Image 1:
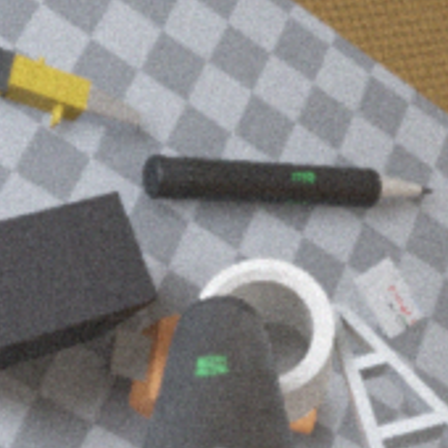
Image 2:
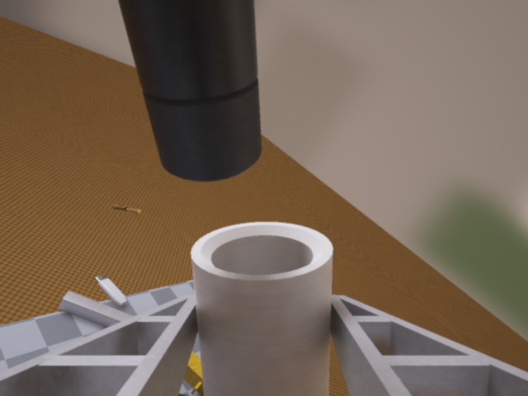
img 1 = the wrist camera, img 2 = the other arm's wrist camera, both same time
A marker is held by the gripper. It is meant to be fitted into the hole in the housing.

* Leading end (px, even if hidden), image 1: (220, 340)
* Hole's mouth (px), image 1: (262, 327)
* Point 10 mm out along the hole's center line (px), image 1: (259, 316)
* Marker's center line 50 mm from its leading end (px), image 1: (219, 399)
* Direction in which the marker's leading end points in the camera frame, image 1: [0.00, -0.13, 0.99]
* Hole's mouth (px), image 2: (261, 245)
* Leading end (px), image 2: (212, 156)
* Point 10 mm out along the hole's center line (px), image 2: (260, 201)
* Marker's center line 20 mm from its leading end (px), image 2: (194, 42)
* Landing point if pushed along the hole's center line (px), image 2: (219, 256)
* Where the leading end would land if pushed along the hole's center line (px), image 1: (229, 360)
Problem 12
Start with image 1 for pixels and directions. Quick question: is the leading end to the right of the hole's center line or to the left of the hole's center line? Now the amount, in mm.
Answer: Left, 7.1 mm
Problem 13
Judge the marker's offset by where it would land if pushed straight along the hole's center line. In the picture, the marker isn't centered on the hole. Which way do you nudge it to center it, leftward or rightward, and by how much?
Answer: Rightward, 7.1 mm
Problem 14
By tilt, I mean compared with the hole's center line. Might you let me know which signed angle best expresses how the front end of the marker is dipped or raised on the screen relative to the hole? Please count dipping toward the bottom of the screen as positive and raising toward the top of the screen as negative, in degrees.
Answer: -21.9°
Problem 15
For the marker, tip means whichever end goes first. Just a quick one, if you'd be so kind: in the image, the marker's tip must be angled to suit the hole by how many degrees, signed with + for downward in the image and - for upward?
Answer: +21.9°
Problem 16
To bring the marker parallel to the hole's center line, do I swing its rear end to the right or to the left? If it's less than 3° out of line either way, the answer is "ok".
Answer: Left
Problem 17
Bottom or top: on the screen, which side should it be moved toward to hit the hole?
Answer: top
